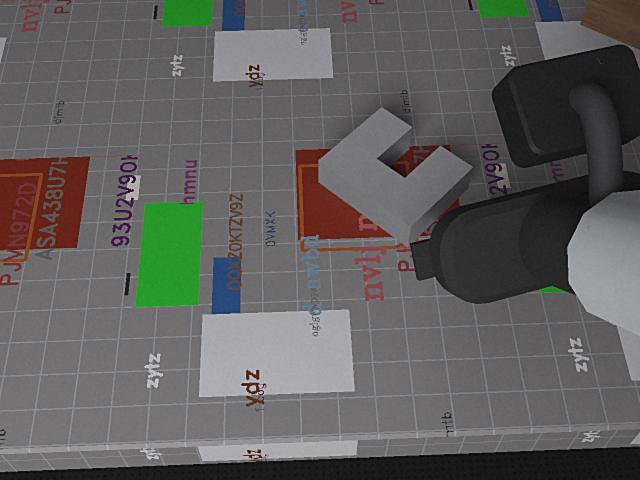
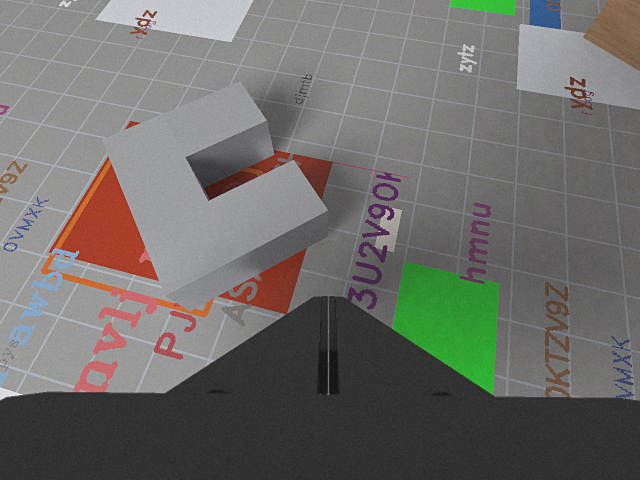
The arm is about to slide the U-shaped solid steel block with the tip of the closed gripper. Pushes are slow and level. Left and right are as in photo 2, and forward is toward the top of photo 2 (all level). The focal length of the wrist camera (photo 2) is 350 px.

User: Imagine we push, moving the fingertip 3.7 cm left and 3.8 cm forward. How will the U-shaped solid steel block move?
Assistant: It slides along with almost no turn.
